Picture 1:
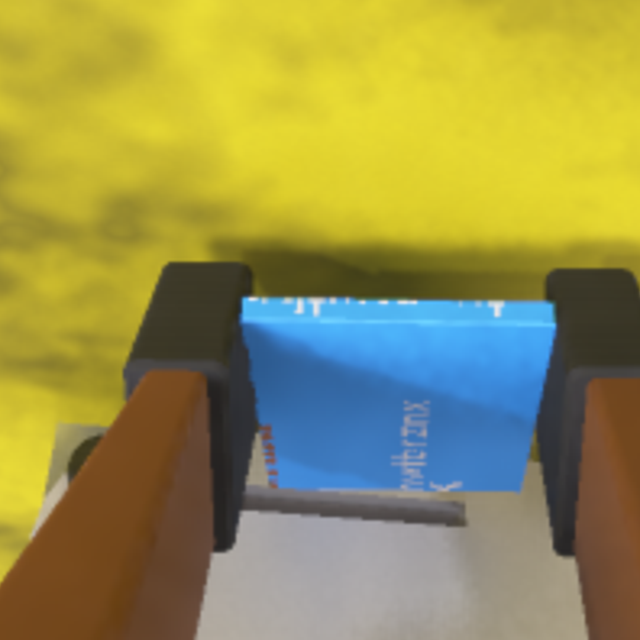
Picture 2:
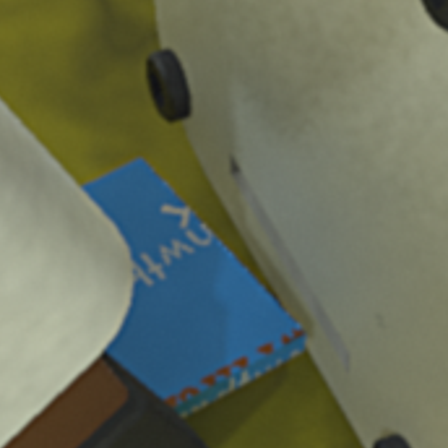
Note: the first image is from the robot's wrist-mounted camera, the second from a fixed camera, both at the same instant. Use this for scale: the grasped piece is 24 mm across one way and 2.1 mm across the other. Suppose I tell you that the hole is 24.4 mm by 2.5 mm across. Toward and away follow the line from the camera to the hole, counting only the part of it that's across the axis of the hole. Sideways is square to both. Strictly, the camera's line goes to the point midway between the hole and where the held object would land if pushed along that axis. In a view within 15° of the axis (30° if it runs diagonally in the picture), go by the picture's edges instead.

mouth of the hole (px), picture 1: (345, 505)
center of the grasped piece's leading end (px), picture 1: (395, 480)
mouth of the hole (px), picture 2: (287, 260)
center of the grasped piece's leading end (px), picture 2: (222, 250)
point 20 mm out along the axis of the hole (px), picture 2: (63, 330)
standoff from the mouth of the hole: 4.3 mm
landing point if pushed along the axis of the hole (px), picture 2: (268, 236)
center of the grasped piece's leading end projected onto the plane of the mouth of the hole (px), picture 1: (385, 498)
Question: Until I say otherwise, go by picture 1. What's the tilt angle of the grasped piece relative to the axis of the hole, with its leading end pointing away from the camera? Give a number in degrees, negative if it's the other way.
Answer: 6
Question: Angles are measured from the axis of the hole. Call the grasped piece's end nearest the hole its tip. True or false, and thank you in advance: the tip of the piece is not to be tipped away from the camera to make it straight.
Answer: True
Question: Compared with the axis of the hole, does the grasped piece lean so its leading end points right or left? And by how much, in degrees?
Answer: right, 11°
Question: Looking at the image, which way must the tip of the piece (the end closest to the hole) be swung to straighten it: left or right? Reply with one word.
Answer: left
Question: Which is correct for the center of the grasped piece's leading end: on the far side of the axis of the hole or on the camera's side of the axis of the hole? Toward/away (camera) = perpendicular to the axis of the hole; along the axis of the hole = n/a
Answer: far side
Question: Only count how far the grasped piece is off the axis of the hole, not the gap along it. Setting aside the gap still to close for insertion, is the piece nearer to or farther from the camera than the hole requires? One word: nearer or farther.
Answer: farther
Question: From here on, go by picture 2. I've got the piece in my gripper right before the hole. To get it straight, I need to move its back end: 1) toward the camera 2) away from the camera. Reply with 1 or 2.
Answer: 2
